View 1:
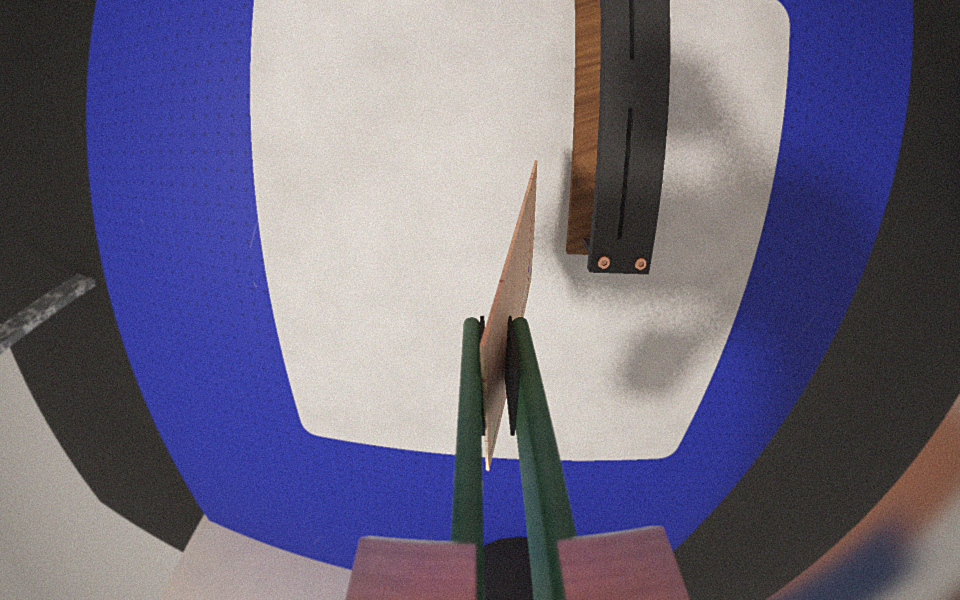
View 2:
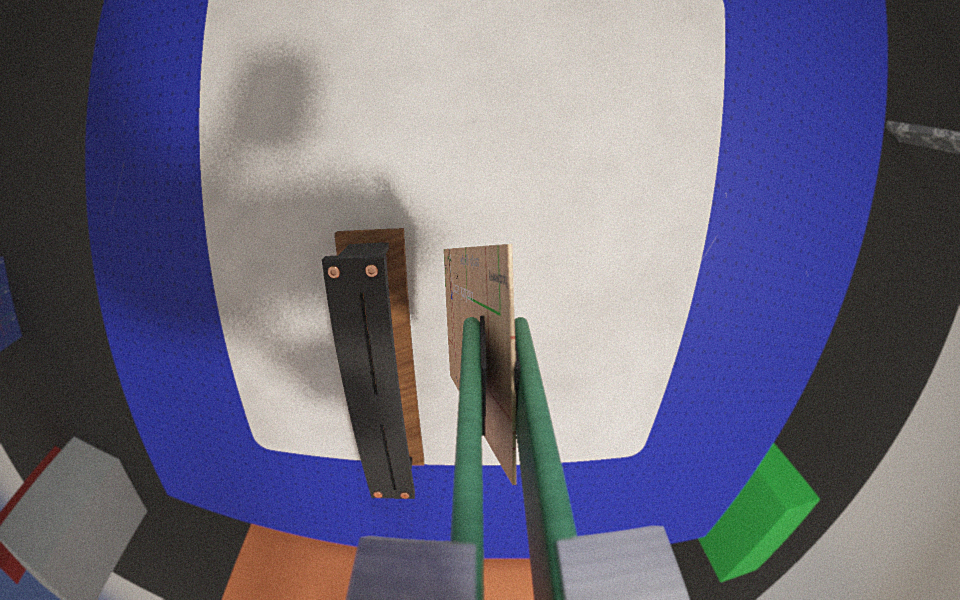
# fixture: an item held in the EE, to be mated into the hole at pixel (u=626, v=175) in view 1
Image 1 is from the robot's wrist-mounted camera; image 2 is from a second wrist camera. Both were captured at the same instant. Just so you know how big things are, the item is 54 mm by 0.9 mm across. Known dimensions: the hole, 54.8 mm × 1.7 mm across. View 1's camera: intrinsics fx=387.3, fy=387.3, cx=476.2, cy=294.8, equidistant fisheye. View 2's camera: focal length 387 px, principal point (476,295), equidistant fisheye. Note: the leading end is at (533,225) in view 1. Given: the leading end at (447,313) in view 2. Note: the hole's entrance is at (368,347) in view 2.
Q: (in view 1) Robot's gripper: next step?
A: Tilt the item's back end 10° to the right and 15° toward the top of the picture, pivoting on its leading end. Move the item 38 mm to the right and 21 mm toward the top of the picture. Then guide it straight in.
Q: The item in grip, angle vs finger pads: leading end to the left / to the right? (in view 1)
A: right
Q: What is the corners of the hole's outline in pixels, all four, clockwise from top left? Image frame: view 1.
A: (628,109), (632,109), (621,237), (617,237)
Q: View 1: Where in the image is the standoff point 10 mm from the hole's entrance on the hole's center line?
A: (634,179)
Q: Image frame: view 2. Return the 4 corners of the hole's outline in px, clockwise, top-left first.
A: (359,294), (363,294), (377,394), (374,393)
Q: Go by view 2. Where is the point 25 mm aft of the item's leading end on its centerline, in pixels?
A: (458,324)
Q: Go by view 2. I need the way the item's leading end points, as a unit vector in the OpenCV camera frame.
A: [-0.23, -0.10, 0.97]
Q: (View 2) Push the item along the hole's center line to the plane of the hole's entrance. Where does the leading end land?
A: (447,305)
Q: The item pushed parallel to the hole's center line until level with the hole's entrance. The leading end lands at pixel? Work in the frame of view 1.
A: (531,219)
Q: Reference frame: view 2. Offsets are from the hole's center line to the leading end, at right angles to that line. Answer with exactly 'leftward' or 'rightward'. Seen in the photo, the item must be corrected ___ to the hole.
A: leftward
